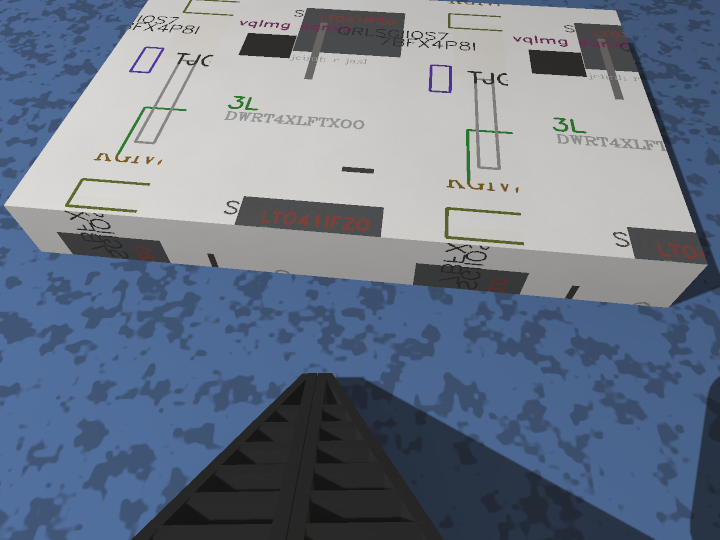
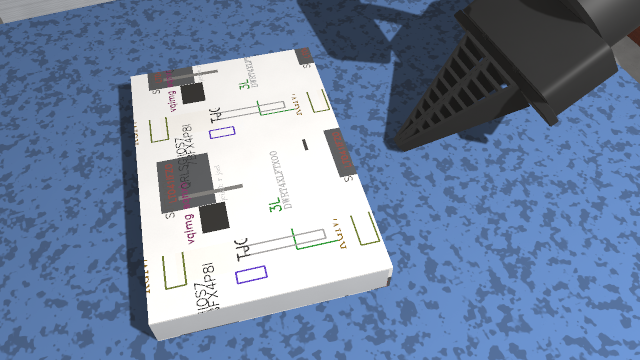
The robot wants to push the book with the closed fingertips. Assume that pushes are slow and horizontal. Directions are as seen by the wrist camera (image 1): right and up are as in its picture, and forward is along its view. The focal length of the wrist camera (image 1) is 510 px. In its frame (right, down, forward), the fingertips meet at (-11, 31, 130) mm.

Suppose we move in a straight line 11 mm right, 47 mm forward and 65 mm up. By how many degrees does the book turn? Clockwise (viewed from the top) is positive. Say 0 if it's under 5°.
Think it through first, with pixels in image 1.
The push goes from (318, 390) to (360, 170).
In image 1, it goes mostly up.
The center of mass is at (364, 115). Projected to the push's height, it's at (364, 127).
The push's line passes through the center of mass.
Pushing up, through the center of mass, slides it with almost no turn.
Answer: 0
